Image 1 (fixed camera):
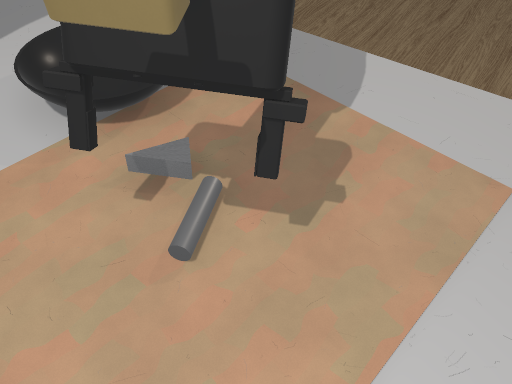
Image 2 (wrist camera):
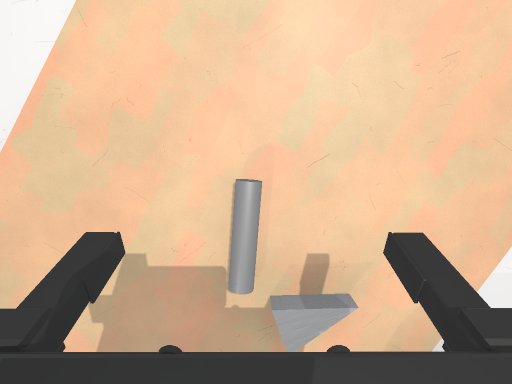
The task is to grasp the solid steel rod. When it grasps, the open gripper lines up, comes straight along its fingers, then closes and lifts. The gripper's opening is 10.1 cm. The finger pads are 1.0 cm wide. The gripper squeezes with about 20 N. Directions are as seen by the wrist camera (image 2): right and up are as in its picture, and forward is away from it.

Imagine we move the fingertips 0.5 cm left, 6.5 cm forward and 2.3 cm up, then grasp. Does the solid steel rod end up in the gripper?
Yes.

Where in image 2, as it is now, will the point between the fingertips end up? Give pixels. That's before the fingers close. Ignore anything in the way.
(247, 186)

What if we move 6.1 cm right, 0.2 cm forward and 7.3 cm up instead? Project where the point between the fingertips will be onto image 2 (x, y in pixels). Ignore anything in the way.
(410, 56)

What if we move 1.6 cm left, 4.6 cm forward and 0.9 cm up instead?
(225, 211)

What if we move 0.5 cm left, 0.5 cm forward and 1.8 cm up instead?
(243, 196)

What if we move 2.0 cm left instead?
(203, 242)

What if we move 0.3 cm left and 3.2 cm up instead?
(247, 158)

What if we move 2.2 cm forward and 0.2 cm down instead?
(254, 237)

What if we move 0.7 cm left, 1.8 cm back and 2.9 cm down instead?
(231, 343)
